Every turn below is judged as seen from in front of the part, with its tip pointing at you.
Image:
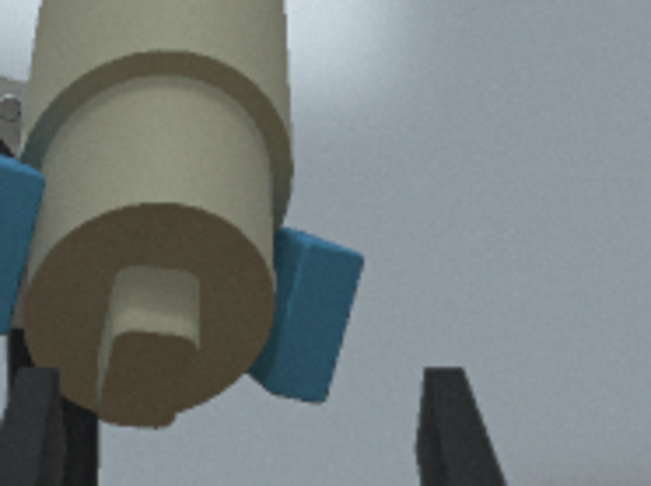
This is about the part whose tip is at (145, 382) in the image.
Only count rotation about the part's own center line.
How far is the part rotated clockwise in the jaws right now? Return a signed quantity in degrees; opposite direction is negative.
-10
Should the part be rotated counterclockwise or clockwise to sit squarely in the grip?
Clockwise
